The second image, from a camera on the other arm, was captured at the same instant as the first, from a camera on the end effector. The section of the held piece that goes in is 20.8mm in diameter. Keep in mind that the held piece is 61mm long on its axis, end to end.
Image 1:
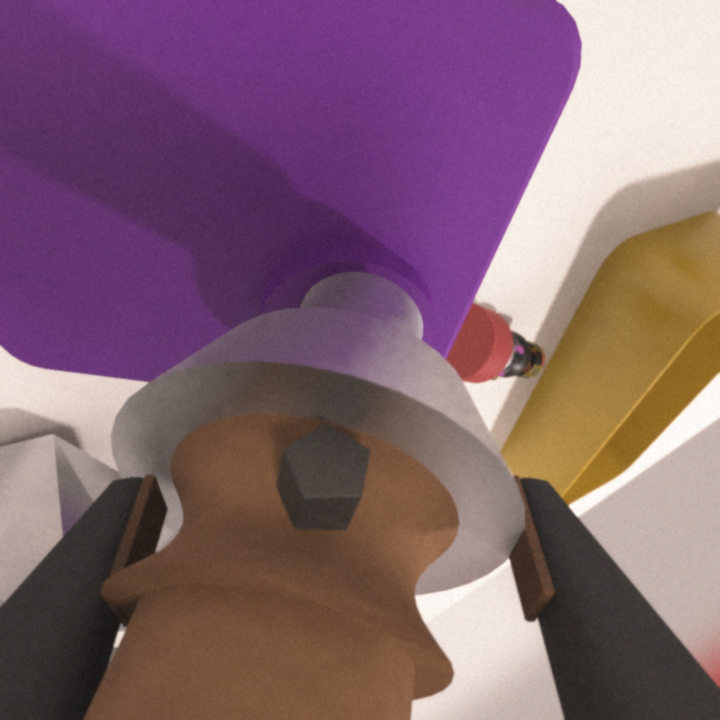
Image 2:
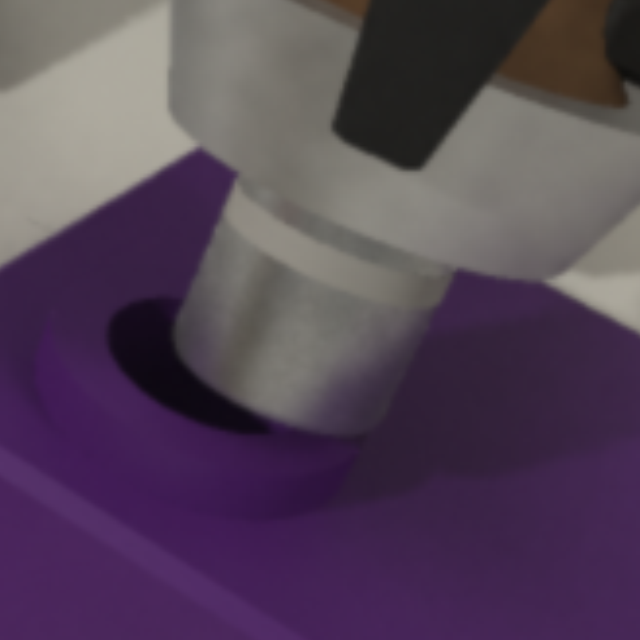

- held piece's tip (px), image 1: [361, 321]
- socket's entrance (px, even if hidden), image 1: [347, 337]
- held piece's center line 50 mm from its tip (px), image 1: [275, 643]
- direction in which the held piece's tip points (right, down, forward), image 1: [0.17, -0.68, 0.71]
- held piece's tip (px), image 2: [274, 378]
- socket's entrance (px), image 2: [212, 363]
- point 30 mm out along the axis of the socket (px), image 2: [331, 88]
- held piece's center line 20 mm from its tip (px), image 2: [363, 185]
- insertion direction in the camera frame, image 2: [-0.29, 0.80, 0.53]
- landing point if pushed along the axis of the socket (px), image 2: [264, 400]
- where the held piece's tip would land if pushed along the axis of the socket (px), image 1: [361, 311]
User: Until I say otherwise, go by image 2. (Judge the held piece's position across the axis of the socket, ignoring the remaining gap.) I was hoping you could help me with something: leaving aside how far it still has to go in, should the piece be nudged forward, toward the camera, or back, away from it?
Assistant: back
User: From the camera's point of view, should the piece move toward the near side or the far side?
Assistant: Toward the far side.
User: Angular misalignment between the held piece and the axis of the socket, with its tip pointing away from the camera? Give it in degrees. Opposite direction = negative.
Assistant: -11
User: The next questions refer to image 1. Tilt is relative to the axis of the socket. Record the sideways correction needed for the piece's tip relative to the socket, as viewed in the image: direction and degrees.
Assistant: Left, 11°
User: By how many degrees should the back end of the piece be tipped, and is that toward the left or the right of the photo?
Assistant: 11°, toward the right.
